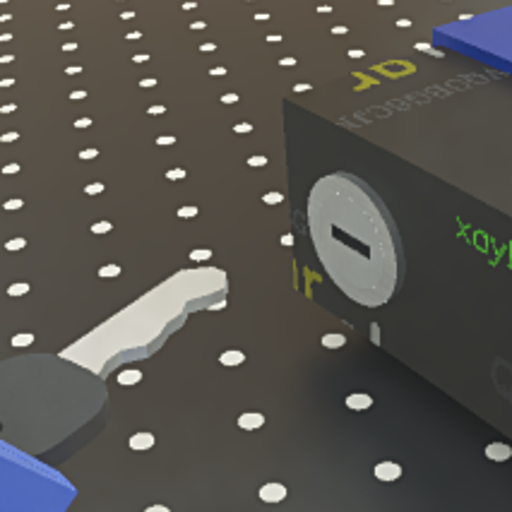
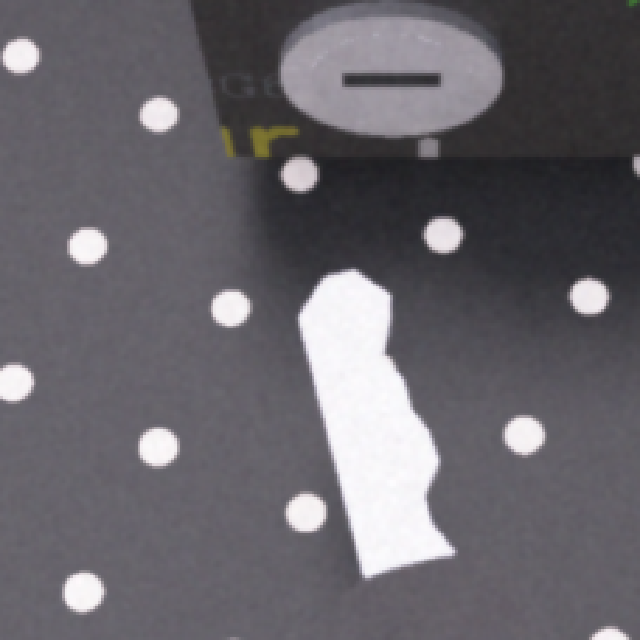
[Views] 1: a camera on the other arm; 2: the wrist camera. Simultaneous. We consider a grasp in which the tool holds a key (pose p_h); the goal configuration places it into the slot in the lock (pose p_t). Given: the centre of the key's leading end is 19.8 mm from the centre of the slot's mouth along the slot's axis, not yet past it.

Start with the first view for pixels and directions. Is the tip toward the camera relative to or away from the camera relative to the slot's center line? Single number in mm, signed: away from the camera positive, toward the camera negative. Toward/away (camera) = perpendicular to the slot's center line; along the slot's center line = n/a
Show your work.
The first view: tip at (219, 275), slot at (350, 241)
The second view: tip at (340, 279), slot at (391, 79)
Let g be the gap along the axis, d the offset away from the first view's camera, and s the offset downward in the first view
s ≈ -3.0 mm
In the first view it looks 18.6 mm out along the axis: 0.85 g + 0.52 d = 18.6
In the second view it looks -4.4 mm across the axis (right is positive): -0.79 d + 0.62 s = -4.4
Solving: g = 19.9 mm, d = 3.2 mm
Final answer: +3.2
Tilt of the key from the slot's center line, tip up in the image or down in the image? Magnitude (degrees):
up, 9°
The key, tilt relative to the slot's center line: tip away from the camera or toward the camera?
away
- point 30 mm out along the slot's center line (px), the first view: (175, 319)
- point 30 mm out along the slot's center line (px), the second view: (389, 390)
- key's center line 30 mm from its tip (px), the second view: (423, 599)
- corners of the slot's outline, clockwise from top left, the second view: (341, 72), (440, 72), (440, 86), (343, 86)
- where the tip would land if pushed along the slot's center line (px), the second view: (342, 77)
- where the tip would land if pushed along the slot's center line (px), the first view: (331, 227)
